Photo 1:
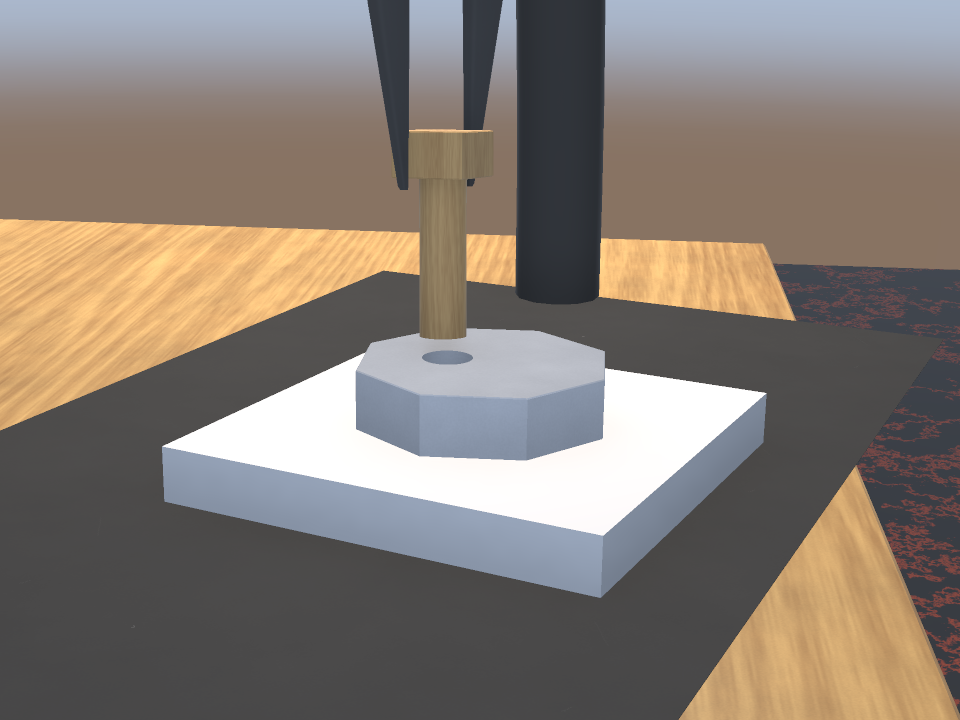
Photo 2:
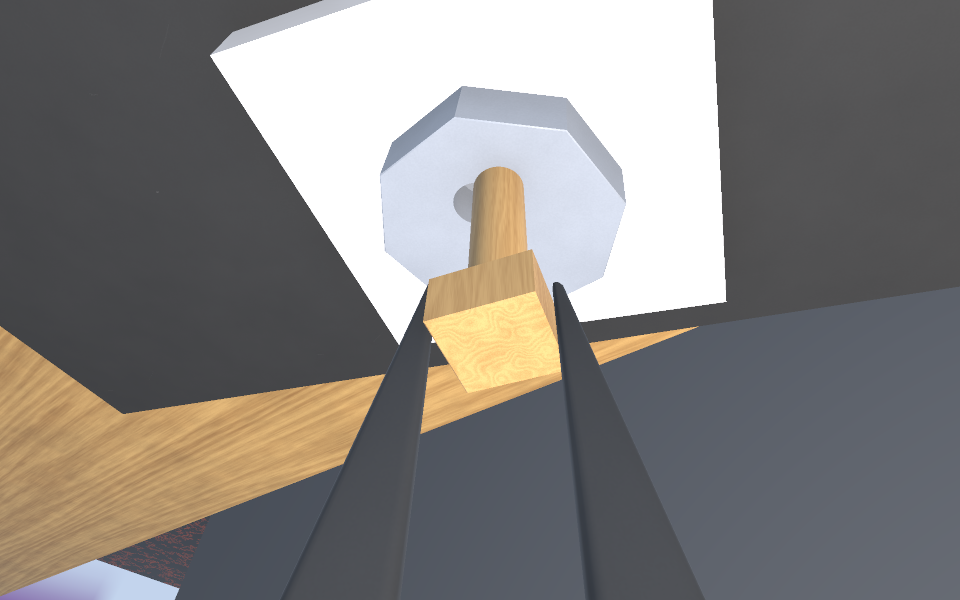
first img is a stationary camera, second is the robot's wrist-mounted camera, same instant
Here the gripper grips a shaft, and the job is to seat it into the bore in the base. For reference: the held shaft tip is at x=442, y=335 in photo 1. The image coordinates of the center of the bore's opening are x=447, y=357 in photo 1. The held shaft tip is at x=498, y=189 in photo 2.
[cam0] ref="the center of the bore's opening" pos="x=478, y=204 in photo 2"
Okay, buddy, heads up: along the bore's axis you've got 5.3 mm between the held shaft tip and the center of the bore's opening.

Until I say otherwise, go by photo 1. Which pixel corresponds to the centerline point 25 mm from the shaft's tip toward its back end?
x=442, y=276
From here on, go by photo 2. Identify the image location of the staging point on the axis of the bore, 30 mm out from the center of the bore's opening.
x=470, y=252
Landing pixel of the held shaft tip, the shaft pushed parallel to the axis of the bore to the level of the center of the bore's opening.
x=499, y=181
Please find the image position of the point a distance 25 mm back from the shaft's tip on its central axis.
x=498, y=225
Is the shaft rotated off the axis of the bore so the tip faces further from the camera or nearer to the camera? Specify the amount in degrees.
6 degrees further
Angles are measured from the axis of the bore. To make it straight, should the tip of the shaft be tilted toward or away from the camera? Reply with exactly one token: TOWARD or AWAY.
TOWARD
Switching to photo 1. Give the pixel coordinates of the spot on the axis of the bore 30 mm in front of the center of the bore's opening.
x=448, y=286
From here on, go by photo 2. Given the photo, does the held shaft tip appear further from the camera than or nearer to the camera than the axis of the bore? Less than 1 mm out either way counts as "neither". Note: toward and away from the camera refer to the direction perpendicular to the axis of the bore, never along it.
nearer
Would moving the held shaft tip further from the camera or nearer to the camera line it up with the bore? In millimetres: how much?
12.4 mm further
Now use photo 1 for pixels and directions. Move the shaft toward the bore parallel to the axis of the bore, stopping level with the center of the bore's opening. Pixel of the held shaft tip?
x=442, y=348
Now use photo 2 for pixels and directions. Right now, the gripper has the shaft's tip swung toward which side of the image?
Left
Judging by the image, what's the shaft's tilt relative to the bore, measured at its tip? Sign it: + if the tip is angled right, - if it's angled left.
-4°
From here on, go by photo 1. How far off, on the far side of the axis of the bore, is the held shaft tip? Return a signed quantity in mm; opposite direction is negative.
14.1
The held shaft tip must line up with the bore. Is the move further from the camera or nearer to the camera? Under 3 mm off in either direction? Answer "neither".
nearer
